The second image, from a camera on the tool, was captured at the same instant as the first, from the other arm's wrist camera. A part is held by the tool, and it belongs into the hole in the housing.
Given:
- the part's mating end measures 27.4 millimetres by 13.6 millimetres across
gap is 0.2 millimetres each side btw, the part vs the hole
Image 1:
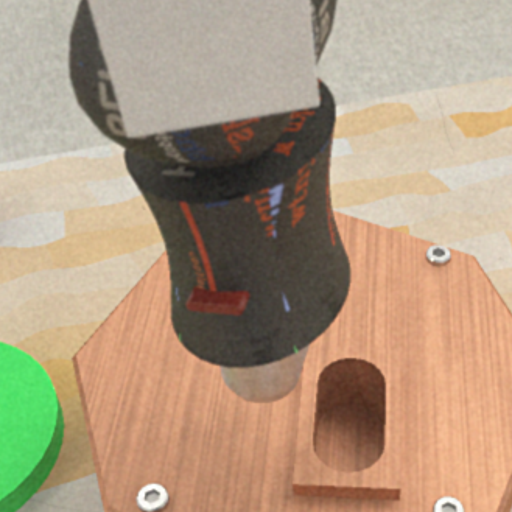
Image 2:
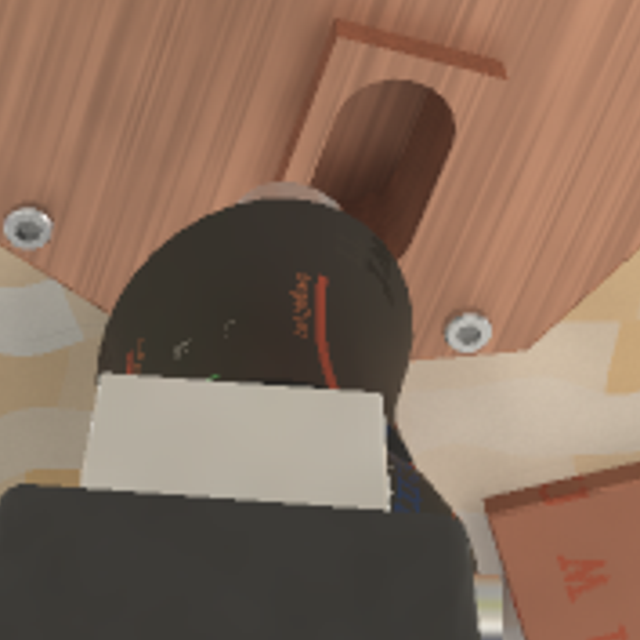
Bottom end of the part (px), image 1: (274, 354)
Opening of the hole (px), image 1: (350, 412)
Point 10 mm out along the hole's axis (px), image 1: (351, 381)
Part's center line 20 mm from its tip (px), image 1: (258, 268)
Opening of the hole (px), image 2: (374, 181)
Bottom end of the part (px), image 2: (258, 274)
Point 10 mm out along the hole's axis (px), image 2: (381, 232)
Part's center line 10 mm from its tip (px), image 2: (255, 325)
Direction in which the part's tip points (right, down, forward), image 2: [0.05, -0.39, 0.92]
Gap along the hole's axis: 20 mm
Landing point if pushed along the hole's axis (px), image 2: (252, 168)
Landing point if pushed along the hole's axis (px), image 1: (278, 418)

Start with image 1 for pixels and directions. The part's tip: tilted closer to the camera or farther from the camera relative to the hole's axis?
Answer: Closer

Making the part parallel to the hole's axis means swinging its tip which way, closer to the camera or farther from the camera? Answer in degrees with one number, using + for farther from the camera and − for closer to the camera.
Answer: 5.1

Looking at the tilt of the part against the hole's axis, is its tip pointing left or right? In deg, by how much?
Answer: 4.9° right

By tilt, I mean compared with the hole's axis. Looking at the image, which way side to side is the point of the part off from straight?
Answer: Right

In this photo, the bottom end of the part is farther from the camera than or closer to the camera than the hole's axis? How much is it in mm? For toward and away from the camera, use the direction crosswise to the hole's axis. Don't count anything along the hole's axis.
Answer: 1 mm closer

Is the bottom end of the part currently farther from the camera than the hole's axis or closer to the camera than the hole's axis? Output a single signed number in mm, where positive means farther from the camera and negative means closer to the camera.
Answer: -1

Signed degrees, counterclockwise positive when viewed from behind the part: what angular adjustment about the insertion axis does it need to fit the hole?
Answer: +9.3

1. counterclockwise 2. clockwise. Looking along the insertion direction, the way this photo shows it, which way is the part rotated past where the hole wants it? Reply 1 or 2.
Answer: 2
